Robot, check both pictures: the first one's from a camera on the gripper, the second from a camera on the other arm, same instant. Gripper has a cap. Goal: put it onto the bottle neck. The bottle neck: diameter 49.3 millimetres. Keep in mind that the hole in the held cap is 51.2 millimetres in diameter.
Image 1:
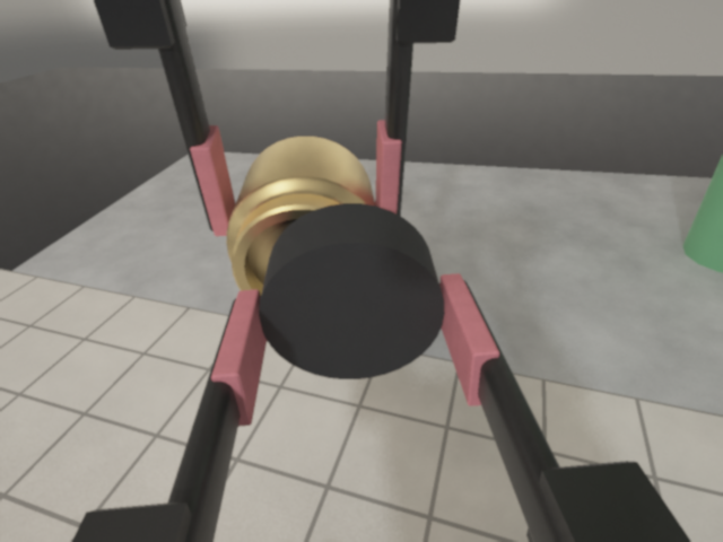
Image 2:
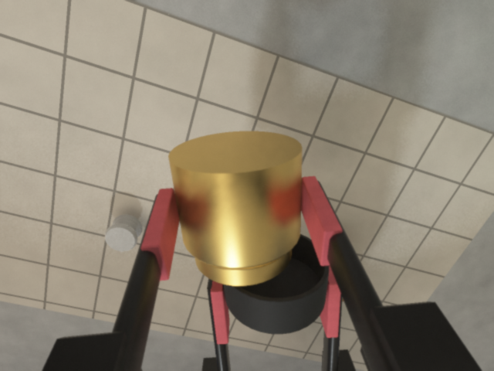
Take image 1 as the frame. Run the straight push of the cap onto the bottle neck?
No. Tilt the cap's tail end 3 degrees closer to the camera, pivoting on its leading end. Move the cap 16 mm left and 2 mm farther from the camera. Then push it straight on.
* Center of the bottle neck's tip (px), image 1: [303, 270]
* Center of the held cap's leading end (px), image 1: [350, 275]
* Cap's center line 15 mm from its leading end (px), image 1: [352, 304]
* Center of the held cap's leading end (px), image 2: [274, 259]
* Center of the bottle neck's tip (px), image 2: [243, 252]
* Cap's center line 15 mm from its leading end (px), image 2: [274, 280]
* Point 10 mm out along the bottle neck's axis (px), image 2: [244, 268]
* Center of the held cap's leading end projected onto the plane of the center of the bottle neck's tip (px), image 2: [274, 251]
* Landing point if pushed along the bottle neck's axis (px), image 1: [350, 266]
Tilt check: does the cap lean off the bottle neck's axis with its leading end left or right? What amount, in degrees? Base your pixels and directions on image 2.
2 degrees right
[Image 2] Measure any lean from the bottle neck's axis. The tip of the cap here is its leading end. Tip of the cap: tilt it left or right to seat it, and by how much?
Left by 2°
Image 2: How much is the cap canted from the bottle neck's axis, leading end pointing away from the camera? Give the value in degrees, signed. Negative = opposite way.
-3
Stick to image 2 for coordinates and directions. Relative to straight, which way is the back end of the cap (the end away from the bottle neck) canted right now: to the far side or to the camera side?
Far side
